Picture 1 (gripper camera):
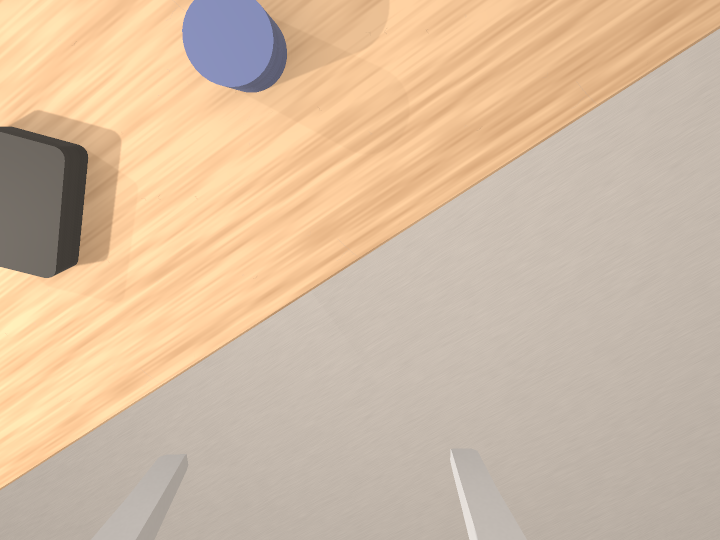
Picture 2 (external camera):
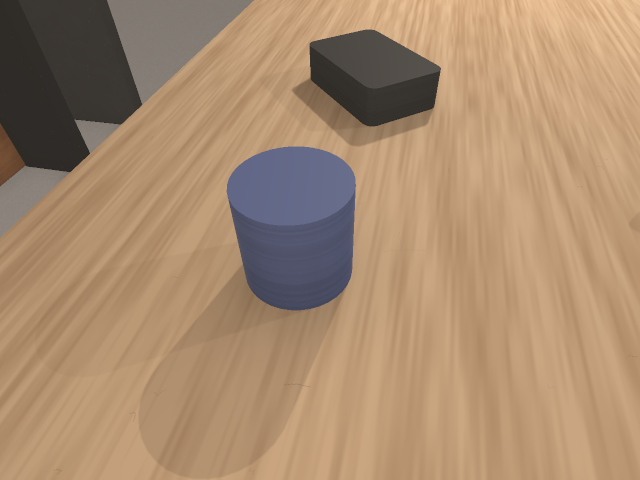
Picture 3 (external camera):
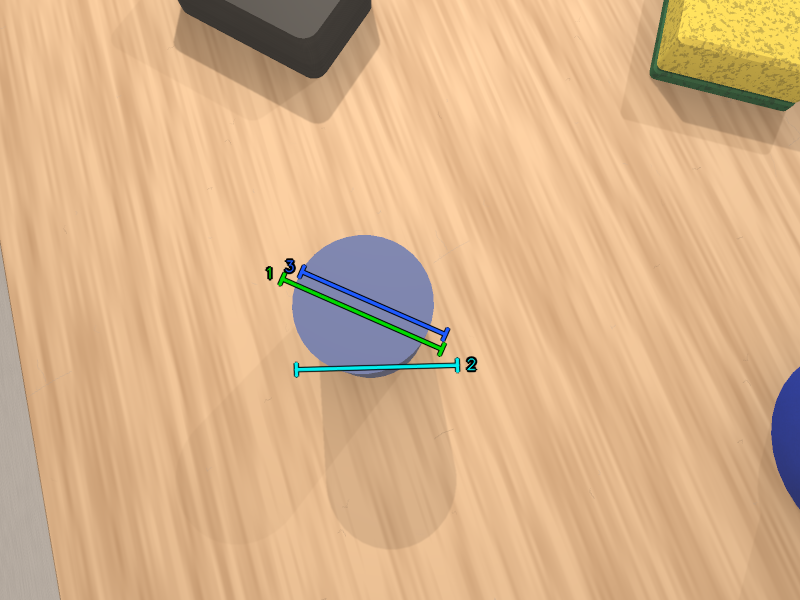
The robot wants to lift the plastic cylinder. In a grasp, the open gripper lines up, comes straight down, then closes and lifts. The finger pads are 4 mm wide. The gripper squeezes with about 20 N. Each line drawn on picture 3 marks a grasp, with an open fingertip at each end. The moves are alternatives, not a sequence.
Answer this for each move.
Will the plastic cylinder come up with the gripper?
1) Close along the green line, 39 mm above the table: Yes
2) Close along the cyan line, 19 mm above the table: No
